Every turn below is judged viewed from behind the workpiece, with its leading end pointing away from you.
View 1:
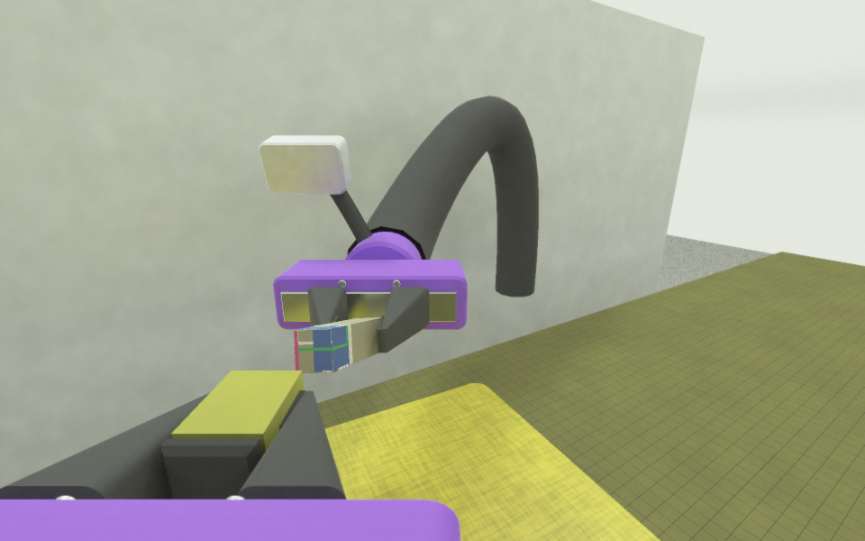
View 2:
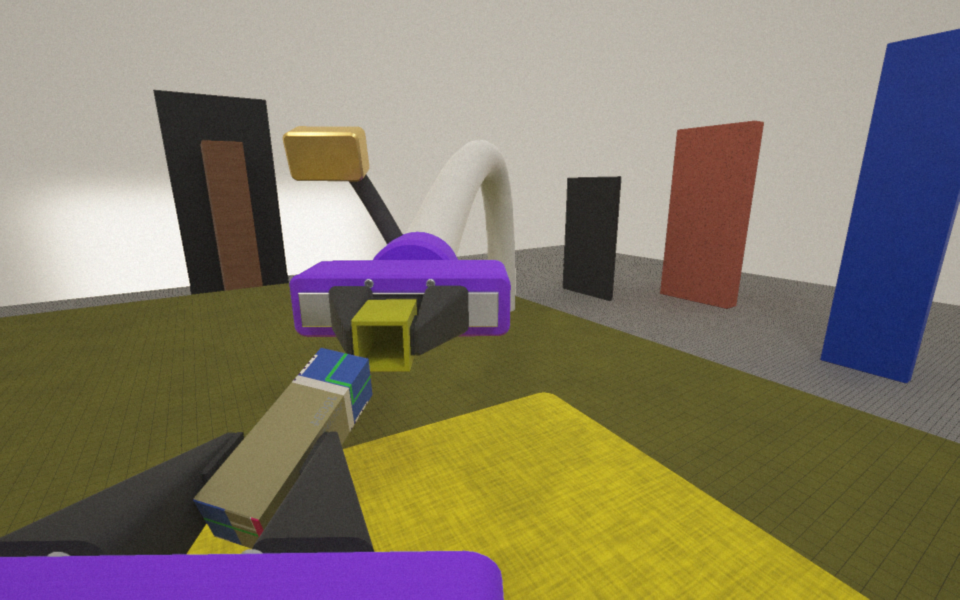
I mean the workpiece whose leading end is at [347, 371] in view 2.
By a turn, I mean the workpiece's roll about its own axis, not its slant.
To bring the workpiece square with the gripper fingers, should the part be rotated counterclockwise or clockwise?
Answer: counterclockwise
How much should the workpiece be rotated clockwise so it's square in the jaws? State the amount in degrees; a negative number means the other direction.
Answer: -4
